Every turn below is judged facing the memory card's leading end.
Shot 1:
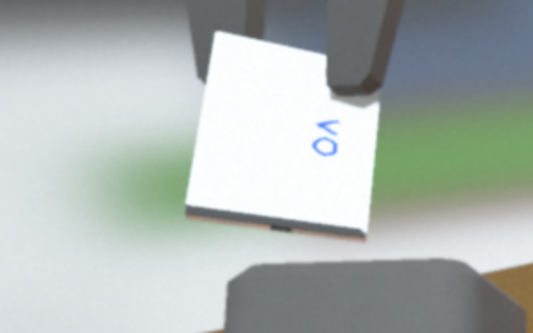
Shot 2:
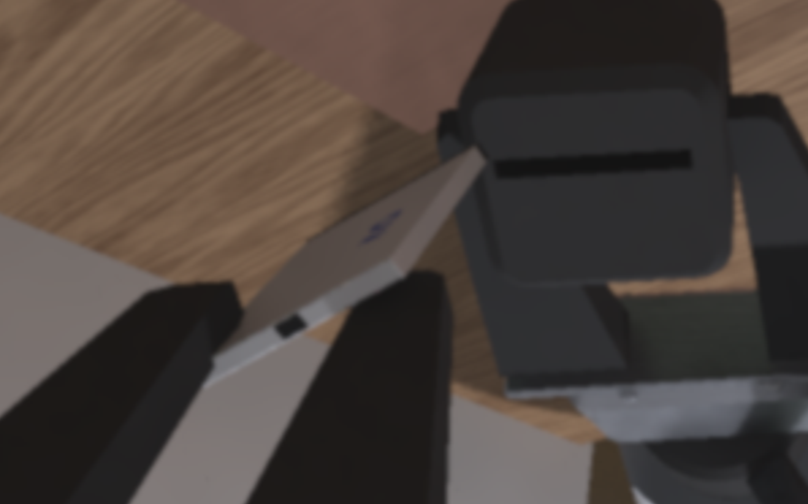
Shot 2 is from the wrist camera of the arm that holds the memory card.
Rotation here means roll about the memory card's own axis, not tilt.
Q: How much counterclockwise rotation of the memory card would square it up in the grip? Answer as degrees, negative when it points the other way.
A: 26.6
